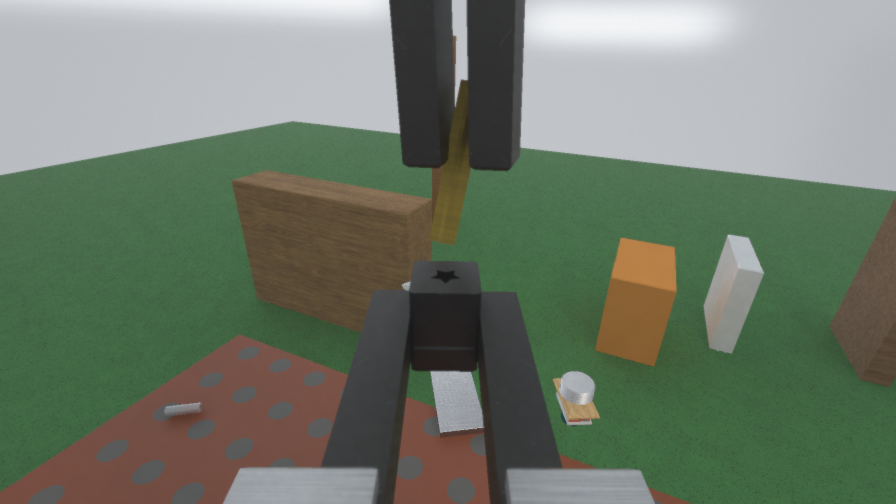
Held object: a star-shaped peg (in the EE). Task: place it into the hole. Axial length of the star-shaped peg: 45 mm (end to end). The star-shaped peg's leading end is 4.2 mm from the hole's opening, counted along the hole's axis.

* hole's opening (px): (445,275)
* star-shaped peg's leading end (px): (442,241)
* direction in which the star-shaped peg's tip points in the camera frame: [-0.20, 0.96, 0.17]
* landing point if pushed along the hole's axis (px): (442,254)
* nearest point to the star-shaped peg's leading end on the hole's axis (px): (445,261)

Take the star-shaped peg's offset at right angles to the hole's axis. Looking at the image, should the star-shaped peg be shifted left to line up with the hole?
No

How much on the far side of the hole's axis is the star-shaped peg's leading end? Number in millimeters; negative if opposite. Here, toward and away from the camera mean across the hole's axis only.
13.7

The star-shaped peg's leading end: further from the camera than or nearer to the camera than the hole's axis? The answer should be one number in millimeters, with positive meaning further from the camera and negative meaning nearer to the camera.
13.7

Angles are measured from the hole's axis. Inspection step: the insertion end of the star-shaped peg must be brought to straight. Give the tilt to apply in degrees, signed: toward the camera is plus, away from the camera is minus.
-14°

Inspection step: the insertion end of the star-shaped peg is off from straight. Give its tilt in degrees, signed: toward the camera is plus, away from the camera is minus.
14°

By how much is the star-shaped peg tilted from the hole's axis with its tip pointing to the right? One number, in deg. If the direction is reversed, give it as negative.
-11

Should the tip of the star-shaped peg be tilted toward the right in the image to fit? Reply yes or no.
yes

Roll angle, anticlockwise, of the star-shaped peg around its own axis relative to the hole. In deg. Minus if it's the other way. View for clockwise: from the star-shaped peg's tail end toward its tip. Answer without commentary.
-9

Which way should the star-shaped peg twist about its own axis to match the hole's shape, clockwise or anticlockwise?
anticlockwise
